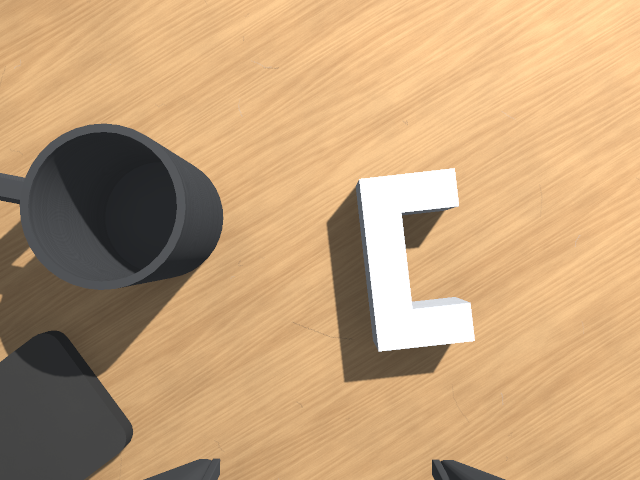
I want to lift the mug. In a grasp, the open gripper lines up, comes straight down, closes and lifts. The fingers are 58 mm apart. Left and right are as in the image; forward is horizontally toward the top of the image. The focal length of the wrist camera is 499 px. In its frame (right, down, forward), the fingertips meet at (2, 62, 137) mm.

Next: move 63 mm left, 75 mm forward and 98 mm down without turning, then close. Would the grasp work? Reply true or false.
true
